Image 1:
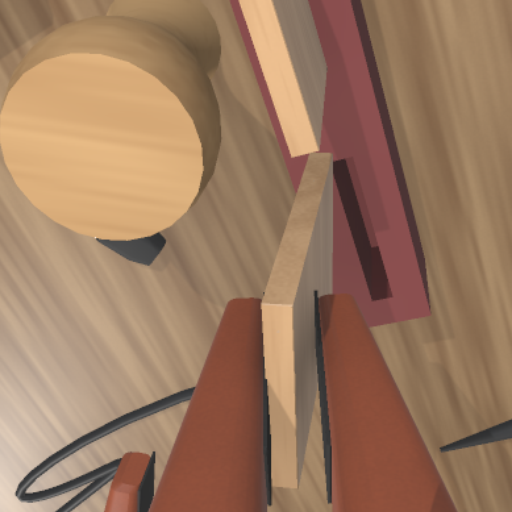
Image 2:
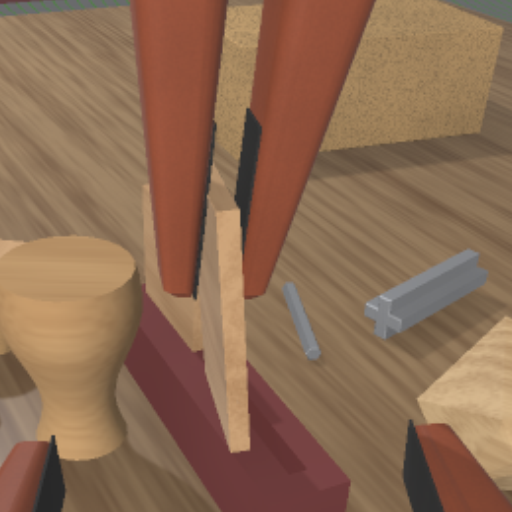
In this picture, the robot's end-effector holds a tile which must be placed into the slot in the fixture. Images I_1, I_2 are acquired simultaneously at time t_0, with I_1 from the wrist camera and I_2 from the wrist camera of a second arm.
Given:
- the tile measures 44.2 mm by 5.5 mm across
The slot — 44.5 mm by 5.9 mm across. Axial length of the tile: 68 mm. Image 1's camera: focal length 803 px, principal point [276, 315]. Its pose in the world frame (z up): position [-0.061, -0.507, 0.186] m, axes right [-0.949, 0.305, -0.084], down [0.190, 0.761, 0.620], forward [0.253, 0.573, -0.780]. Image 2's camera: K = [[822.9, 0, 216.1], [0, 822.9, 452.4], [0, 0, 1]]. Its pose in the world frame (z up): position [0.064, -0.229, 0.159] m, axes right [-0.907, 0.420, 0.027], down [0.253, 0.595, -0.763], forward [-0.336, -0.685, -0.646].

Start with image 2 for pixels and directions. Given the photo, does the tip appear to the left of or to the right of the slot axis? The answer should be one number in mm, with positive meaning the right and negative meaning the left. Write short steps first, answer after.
Tip at [226, 408], slot at [262, 426]
Gap along the axis ≈ 5.3 mm
Pushed straight in, it lands at [225, 422]
Its miss has a component of 36.7 px to the left
Scale that way ≈ 3.34 px/mm
Offset = 36.7 / 3.34 = 11.0 mm
Answer: -11.0
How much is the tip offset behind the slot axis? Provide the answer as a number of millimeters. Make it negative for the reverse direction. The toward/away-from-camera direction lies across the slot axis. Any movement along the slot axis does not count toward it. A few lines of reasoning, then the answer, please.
Image 2: tip at [226, 408], slot at [262, 426]
Image 1: tip at [321, 233], slot at [363, 233]
Let g be the gap along the axis, d the offset away from image 2's camera, and s the offset to the right in image 2
s ≈ -11.0 mm
In image 2 it looks 4.4 mm out along the axis: 0.79 g + 0.62 d + 0.02 s = 4.4
In image 1 it looks 0.0 mm out along the axis: 0.54 g - 0.82 d + 0.21 s = 0.0
Solving: g = 5.3 mm, d = 0.7 mm
Answer: 0.7
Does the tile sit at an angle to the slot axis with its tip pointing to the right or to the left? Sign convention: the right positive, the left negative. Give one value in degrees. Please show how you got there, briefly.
Tip at [226, 408]
50 mm back along its center line: [216, 248]
If it were straight, that would be at [232, 253]
The difference has a component of 17.2 px to the left
At about 3.86 px/mm, that's 17.2 / 3.86 = 4.5 mm
Its back end leans asin(4.5 / 50) = 5° that way, so its tip points to the right
Answer: 5
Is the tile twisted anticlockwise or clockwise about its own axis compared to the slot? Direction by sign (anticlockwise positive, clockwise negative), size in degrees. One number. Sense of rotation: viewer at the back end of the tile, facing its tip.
-15
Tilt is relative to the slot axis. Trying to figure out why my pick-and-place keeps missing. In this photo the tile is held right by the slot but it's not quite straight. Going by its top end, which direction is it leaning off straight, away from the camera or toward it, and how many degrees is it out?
Away from the camera, 4°
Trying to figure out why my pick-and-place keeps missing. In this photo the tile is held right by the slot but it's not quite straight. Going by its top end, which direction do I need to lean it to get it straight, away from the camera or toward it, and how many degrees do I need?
Toward the camera, 4°
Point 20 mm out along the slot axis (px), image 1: [363, 278]
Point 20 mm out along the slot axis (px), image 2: [266, 371]
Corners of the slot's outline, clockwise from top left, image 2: [221, 388], [238, 384], [307, 469], [289, 474]
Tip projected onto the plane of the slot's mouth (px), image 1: [322, 222]
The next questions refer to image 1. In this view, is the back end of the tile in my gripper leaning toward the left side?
Yes
